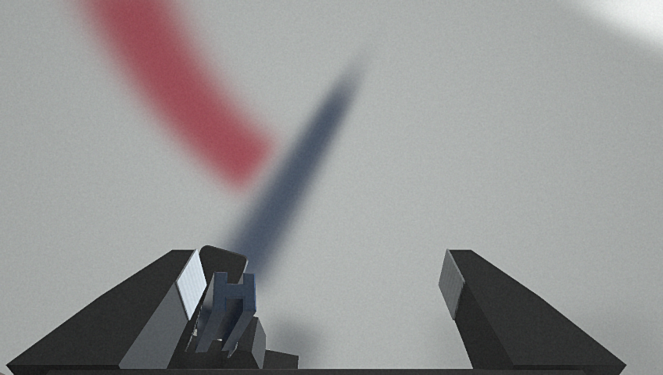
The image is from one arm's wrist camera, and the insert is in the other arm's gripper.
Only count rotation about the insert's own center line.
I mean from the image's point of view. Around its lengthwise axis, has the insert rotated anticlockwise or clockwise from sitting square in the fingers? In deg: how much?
anticlockwise, 13°

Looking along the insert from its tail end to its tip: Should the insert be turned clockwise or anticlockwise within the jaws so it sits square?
anticlockwise

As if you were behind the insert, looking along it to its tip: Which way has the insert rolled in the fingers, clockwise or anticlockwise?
clockwise
